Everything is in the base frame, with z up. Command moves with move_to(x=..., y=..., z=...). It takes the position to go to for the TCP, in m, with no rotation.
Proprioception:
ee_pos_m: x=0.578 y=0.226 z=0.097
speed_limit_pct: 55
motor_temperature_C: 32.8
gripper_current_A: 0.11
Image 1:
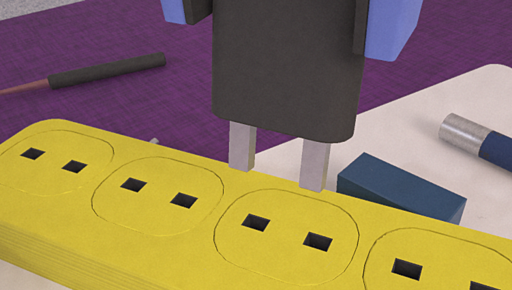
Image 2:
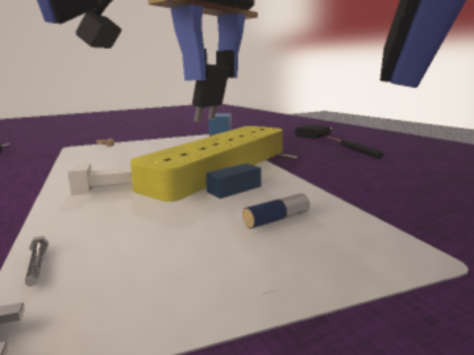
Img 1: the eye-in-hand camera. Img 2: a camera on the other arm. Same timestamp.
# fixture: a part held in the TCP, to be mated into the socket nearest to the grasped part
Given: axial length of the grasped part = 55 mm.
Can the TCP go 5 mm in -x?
move_to(x=0.573, y=0.226, z=0.097)
